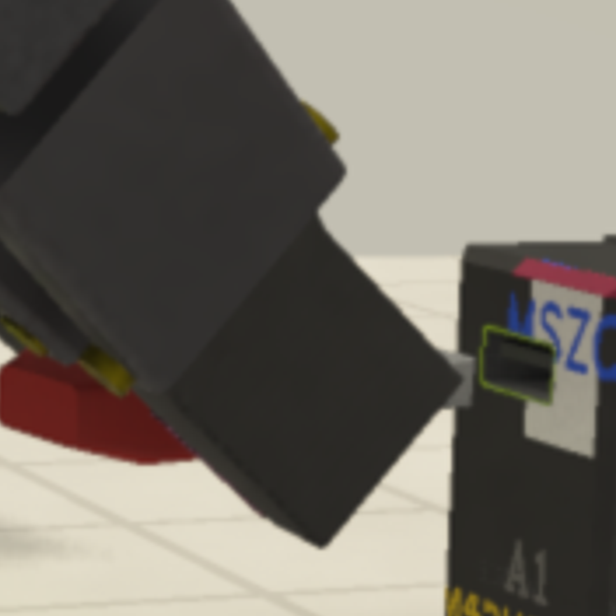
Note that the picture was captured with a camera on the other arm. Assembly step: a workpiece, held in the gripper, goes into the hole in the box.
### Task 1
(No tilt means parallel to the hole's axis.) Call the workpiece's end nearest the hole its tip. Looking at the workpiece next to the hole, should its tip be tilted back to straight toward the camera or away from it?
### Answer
Its tip should be tilted back toward the camera.
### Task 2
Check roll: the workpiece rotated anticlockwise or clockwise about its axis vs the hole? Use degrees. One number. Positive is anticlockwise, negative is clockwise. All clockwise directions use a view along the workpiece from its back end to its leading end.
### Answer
-3.0
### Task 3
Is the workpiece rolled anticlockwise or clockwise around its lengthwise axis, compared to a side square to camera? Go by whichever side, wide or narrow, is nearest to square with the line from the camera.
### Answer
Clockwise
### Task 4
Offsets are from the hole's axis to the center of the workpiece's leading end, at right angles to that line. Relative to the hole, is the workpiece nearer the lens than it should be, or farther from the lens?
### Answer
Nearer
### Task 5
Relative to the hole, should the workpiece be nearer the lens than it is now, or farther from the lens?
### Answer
Farther
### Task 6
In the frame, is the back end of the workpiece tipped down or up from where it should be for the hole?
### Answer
down
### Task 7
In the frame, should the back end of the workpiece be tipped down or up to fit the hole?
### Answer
up
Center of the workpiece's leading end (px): (429, 370)
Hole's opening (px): (517, 365)
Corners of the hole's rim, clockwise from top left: (485, 327), (554, 346), (551, 403), (482, 382)
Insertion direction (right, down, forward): [0.89, -0.08, 0.45]
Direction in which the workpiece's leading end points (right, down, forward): [0.75, -0.13, 0.64]
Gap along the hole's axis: 10.0 mm
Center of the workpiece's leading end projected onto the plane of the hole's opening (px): (524, 366)
